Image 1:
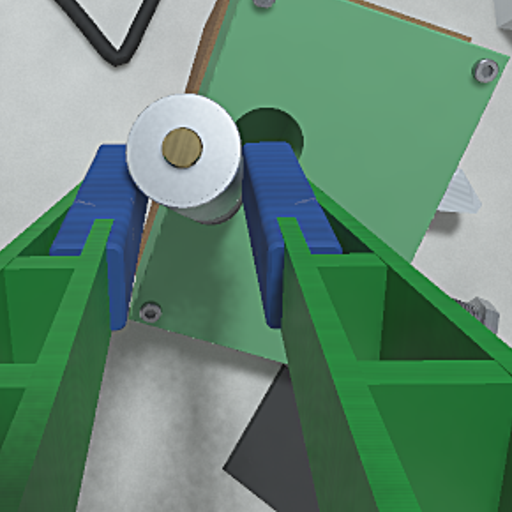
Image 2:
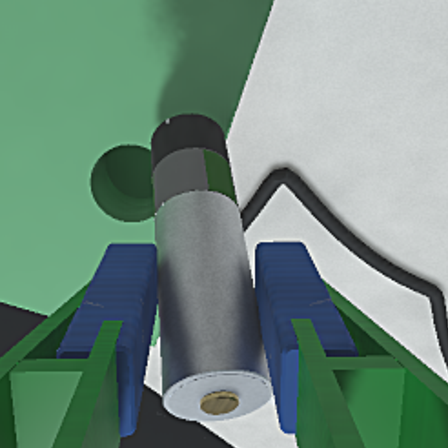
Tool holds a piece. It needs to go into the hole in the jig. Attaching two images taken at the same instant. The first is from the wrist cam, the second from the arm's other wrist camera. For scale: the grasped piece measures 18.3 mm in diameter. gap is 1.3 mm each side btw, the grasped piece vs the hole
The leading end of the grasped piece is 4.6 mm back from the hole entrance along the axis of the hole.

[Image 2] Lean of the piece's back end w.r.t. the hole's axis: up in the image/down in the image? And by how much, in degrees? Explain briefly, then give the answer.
Tip at [187, 142]
50 mm back along its center line: [209, 319]
If it were straight, that would be at [178, 195]
The difference has a component of 138.9 px down in the image
At about 5.51 px/mm, that's 138.9 / 5.51 = 25.2 mm
Its back end leans asin(25.2 / 50) = 30° that way, so its tip points up in the image
Answer: 30° down
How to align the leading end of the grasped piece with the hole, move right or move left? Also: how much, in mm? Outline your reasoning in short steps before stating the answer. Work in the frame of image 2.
Tip at [187, 142], hole at [130, 184]
Gap along the axis ≈ 4.6 mm
Pushed straight in, it lands at [188, 139]
Its miss has a component of 58.8 px right
Scale that way ≈ 3.91 px/mm
Offset = 58.8 / 3.91 = 15.0 mm
Answer: 15.0 mm left
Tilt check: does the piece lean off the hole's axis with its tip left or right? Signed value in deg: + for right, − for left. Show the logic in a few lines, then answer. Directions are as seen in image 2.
Tip at [187, 142]
50 mm back along its center line: [209, 319]
If it were straight, that would be at [178, 195]
The difference has a component of 29.0 px right
At about 5.88 px/mm, that's 29.0 / 5.88 = 4.9 mm
Its back end leans asin(4.9 / 50) = 6° that way, so its tip points left
Answer: -6
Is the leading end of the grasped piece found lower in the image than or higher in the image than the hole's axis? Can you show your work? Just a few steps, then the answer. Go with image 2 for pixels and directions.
Tip at [187, 142], hole at [130, 184]
Gap along the axis ≈ 4.6 mm
Pushed straight in, it lands at [188, 139]
Its miss has a component of 44.8 px up in the image
Scale that way ≈ 3.84 px/mm
Offset = 44.8 / 3.84 = 11.7 mm
Answer: higher
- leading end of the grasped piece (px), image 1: [210, 190]
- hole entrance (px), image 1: [265, 143]
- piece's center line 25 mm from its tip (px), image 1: [203, 179]
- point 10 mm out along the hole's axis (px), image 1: [270, 157]
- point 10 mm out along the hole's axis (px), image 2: [125, 194]
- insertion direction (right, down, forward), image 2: [0.00, -0.24, 0.97]
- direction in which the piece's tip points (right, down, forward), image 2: [-0.10, -0.70, 0.71]
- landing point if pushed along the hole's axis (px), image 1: [210, 183]
